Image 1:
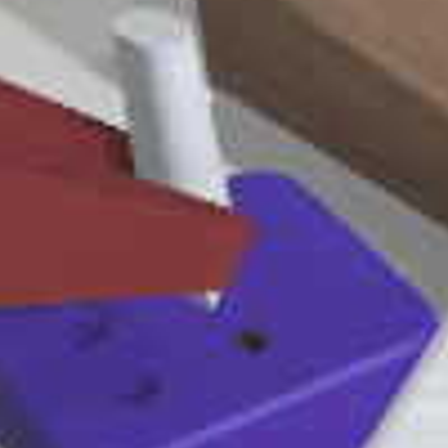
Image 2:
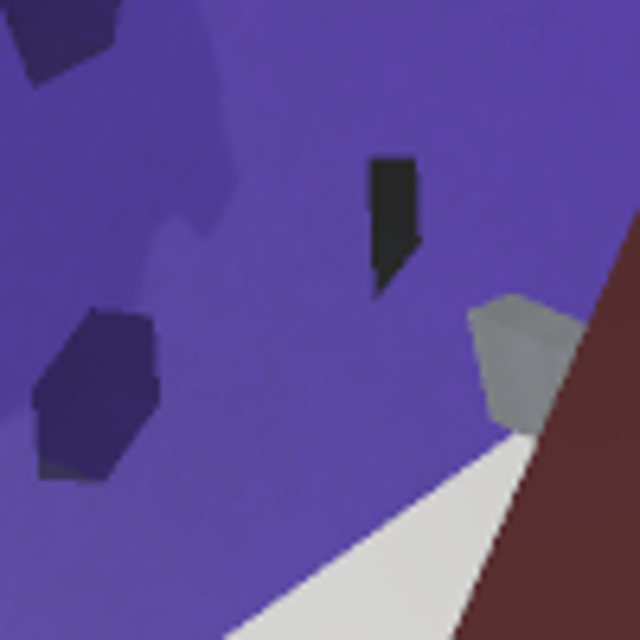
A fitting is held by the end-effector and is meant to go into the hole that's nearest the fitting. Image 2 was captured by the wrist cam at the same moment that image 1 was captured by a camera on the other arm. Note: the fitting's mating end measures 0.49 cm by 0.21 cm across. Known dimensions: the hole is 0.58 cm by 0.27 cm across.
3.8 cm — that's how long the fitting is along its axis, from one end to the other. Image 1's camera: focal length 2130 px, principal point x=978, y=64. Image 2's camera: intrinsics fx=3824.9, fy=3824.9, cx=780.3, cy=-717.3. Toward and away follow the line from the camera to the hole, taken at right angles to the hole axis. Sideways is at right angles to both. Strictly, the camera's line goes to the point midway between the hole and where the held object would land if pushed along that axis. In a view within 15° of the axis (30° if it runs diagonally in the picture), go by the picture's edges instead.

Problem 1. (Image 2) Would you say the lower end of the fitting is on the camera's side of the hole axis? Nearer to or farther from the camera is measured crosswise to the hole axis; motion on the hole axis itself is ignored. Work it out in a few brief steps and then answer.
Image 2: tip at x=497, y=346, hole at x=395, y=214
Image 1: tip at x=204, y=298, hole at x=254, y=341
Let g be the gap along the axis, d the offset away from image 2's camera, and s the offset downward in image 2
s ≈ 3.0 mm
In image 2 it looks 4.7 mm out along the axis: 0.8 g + 0.6 d - 0.01 s = 4.7
In image 1 it looks -4.7 mm across the axis (right is positive): 0.96 d - 0.27 s = -4.7
Solving: g = 9.0 mm, d = -4.1 mm
Final answer: yes
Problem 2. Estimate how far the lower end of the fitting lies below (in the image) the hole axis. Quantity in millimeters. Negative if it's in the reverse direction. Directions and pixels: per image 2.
+3.0
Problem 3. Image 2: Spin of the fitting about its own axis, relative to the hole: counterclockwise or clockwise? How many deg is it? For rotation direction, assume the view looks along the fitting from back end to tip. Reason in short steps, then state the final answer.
Across its tip, its midline runs from x=477, y=365 to x=517, y=326
Matched to the hole, that would run from x=477, y=359 to x=517, y=333
So it's rolled about 14° counterclockwise
Final answer: counterclockwise, 14 deg
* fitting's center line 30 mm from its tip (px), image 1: x=163, y=89
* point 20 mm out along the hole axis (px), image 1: x=230, y=205
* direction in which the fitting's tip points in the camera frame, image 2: [-0.80, -0.17, 0.57]
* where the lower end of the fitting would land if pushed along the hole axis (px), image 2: x=301, y=275
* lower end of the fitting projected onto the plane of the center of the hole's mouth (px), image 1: x=215, y=357
